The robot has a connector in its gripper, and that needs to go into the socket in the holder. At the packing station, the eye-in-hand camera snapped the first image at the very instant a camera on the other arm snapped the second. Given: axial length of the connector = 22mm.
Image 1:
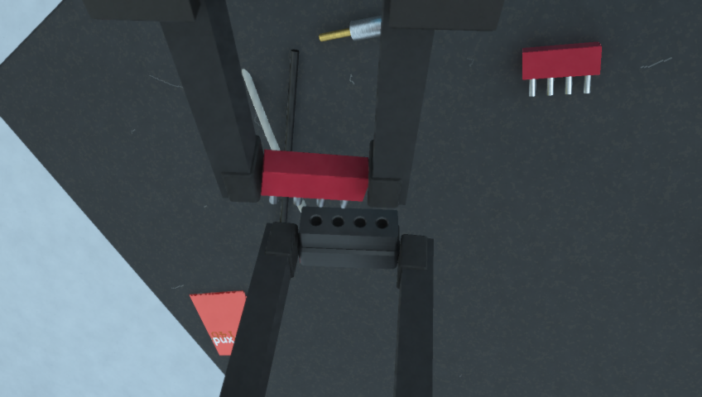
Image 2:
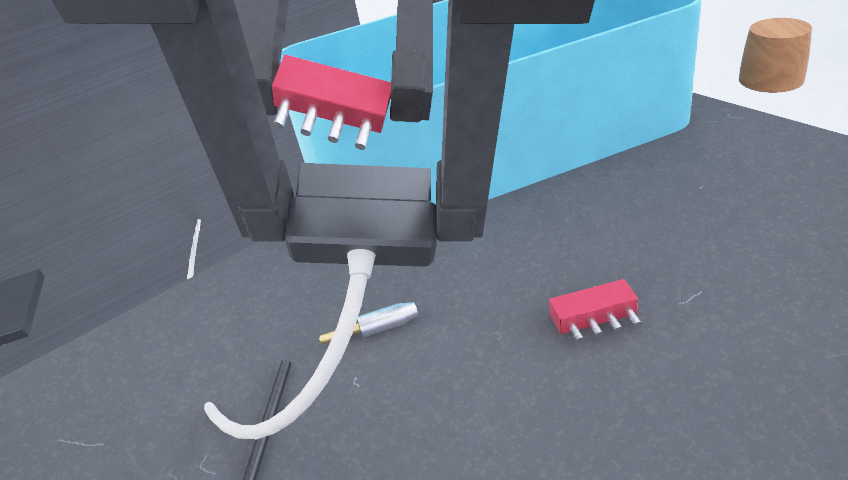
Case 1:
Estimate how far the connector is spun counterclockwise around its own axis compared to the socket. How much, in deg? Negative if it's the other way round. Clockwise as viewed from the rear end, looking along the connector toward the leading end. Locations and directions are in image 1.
5

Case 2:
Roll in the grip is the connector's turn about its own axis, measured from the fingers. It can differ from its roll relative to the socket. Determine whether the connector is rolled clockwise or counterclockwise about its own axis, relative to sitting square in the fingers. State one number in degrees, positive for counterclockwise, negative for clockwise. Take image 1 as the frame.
6

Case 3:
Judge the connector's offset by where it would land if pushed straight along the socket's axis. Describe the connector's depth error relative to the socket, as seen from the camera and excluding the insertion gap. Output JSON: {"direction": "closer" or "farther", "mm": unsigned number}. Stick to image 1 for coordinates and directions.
{"direction": "farther", "mm": 1.0}

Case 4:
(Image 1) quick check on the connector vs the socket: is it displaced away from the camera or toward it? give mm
away from the camera, 1.0 mm

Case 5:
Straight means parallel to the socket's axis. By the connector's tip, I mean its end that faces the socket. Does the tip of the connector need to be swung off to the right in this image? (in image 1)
Yes.

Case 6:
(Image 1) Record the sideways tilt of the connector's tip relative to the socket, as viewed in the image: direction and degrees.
Left, 10°
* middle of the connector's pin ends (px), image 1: (308, 202)
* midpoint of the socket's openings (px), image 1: (349, 221)
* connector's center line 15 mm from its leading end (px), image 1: (314, 177)
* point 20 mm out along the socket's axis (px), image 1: (349, 190)
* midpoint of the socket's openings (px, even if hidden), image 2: (365, 176)
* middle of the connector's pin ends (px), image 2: (319, 136)
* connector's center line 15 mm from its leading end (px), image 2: (332, 95)
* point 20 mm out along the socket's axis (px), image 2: (368, 118)
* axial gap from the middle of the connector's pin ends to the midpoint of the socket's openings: 12.5 mm
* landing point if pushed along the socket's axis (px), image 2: (315, 173)
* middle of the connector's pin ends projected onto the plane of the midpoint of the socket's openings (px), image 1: (311, 221)
